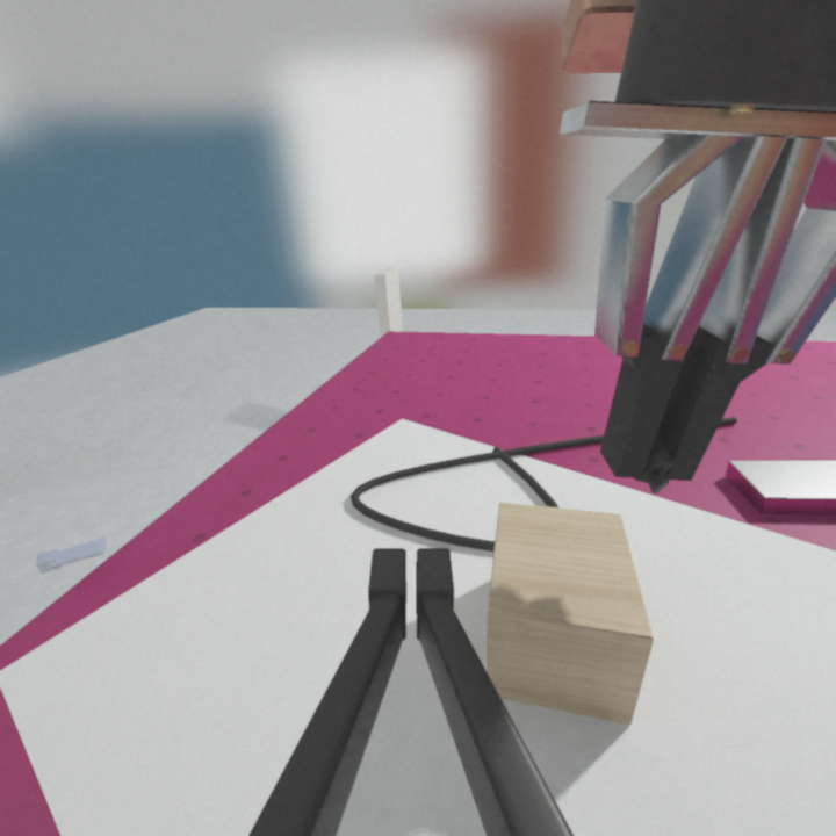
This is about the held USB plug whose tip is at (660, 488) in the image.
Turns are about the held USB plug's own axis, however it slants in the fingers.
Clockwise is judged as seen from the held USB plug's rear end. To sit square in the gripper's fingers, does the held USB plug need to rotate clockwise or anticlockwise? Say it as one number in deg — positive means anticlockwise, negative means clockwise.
-14
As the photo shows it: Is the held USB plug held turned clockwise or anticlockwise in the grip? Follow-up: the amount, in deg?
14° clockwise
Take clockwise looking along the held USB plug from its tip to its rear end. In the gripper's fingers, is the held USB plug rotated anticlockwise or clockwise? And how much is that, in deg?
14° clockwise
